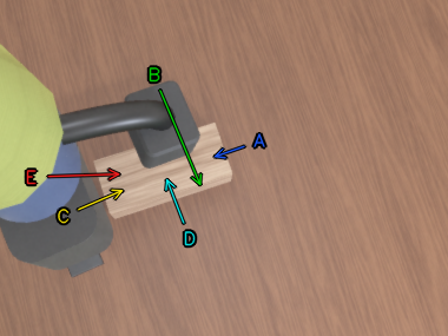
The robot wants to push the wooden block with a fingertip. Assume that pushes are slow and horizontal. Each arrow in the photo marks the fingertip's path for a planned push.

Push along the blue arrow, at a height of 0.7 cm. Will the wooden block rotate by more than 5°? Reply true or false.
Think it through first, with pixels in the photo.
The push goes from [244, 146] to [215, 156].
In the photo, it goes mostly left.
The center of mass is at [164, 171].
The push's line passes through the center of mass.
Pushing left, through the center of mass, slides it with almost no turn.
Answer: false
